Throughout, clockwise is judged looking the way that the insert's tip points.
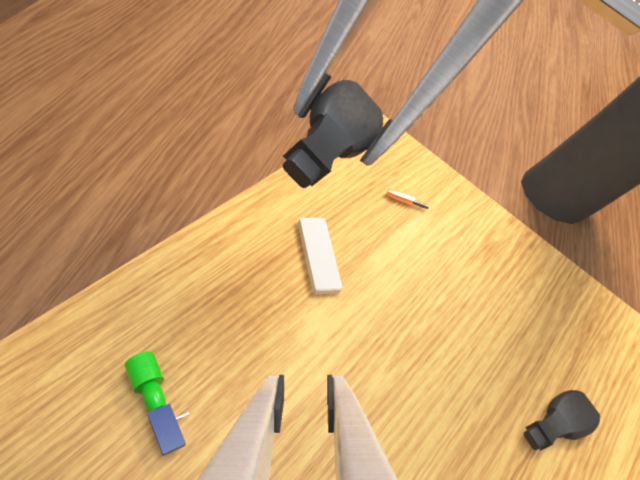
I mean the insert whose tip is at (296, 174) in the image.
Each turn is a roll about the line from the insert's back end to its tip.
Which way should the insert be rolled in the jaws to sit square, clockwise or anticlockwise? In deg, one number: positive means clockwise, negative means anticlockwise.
15
